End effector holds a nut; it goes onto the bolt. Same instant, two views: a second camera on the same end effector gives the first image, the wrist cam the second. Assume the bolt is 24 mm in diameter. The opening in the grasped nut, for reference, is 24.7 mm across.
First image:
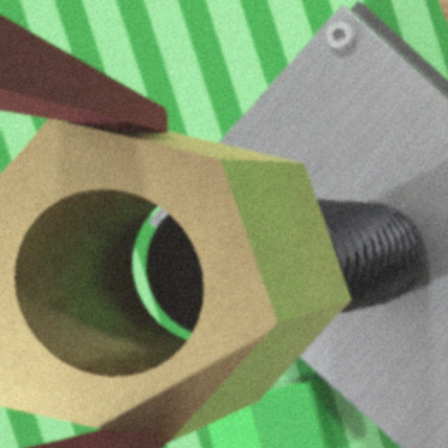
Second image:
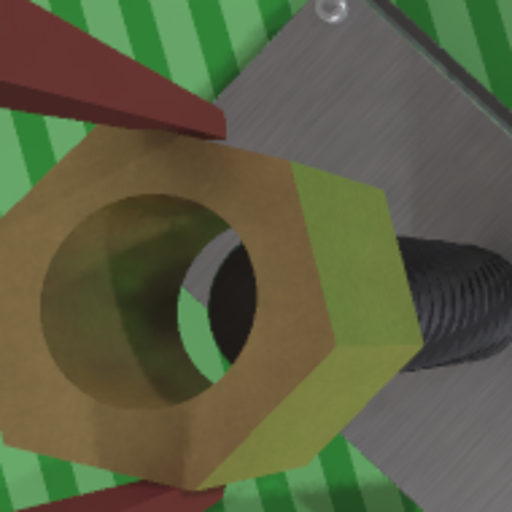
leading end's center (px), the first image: [212, 267]
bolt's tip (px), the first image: [214, 266]
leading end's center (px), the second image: [268, 307]
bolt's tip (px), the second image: [287, 307]
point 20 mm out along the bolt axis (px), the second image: [176, 309]
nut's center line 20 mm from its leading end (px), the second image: [151, 301]
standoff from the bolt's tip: 2 mm
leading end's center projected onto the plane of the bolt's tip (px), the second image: [279, 307]
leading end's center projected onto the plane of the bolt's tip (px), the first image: [221, 266]
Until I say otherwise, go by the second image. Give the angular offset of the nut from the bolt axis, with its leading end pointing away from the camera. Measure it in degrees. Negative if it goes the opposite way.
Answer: 0.0
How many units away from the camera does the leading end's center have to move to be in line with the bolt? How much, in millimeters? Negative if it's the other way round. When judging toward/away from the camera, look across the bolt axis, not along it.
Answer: -1
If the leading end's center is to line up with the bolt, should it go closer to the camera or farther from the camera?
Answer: closer
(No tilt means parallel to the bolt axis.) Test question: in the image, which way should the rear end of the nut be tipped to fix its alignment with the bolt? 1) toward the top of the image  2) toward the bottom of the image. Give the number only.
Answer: 2
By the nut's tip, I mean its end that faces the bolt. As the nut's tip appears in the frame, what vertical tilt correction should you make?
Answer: Tip tilted up
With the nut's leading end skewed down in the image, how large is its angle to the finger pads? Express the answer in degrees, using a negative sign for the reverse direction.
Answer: 4.5
